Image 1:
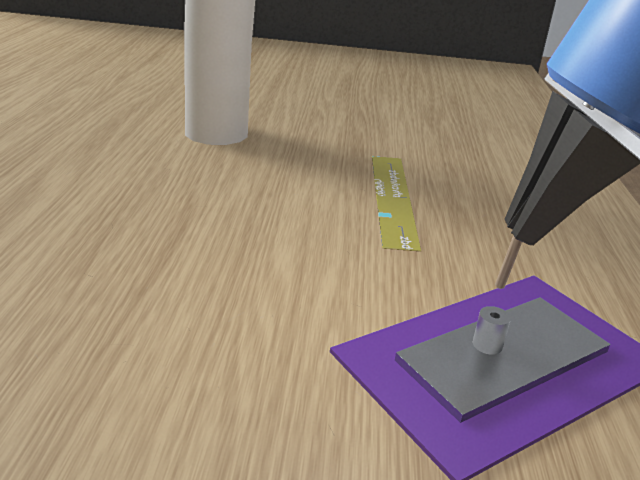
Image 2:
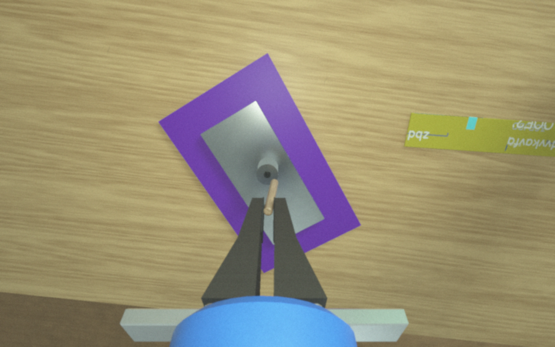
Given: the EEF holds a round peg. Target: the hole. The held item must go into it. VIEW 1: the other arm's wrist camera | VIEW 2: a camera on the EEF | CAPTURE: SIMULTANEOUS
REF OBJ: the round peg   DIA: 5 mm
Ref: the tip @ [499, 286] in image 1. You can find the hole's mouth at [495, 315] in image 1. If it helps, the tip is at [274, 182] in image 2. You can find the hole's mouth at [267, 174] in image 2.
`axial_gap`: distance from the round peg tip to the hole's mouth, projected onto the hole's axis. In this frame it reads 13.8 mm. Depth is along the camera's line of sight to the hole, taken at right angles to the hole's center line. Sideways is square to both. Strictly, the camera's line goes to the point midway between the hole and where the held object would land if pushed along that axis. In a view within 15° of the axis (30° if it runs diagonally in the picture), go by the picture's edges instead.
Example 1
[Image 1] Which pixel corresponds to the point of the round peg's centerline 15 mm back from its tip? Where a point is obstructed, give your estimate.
[508, 262]
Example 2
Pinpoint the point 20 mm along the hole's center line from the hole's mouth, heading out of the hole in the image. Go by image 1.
[503, 282]
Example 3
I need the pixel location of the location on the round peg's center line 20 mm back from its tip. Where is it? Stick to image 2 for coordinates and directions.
[271, 195]
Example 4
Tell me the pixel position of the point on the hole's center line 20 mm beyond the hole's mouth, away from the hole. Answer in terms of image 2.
[266, 184]
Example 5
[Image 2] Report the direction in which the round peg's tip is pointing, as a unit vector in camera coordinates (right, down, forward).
[0.08, -0.37, 0.93]
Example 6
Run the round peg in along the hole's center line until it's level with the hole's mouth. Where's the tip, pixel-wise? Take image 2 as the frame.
[274, 175]
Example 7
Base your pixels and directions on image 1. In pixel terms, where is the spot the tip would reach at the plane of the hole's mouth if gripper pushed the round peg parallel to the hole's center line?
[493, 309]
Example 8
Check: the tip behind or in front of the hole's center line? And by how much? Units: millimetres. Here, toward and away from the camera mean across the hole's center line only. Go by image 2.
0 mm
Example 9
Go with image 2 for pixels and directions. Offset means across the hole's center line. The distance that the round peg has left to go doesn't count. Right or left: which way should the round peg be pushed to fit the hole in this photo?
It should be pushed to the left.
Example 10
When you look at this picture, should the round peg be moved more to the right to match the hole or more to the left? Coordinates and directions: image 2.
left
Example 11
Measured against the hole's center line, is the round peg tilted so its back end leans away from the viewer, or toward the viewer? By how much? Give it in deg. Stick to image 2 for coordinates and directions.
4° away
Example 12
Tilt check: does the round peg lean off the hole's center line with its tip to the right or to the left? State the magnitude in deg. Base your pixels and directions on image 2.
4° right
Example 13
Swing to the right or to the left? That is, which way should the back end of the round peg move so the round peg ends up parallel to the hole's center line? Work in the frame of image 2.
right
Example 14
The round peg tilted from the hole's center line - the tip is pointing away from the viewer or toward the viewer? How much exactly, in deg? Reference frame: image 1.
3° away
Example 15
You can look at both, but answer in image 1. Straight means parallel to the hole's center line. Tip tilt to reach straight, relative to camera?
3° toward the camera.
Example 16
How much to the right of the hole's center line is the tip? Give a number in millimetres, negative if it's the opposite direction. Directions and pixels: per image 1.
-2
